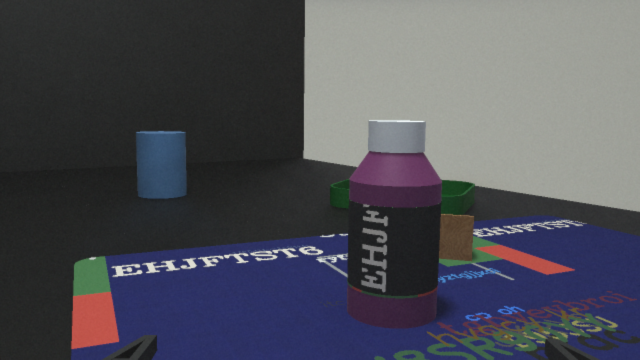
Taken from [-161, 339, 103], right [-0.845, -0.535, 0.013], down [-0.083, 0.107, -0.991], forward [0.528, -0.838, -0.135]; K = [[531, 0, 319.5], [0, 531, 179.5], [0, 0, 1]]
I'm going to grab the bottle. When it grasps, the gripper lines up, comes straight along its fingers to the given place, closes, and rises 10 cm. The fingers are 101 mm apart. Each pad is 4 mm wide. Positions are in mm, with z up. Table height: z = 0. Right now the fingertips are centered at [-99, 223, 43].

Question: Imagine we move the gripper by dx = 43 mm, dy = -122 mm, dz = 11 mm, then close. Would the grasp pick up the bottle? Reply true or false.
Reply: true

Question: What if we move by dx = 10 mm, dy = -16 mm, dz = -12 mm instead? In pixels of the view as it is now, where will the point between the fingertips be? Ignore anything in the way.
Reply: [345, 355]
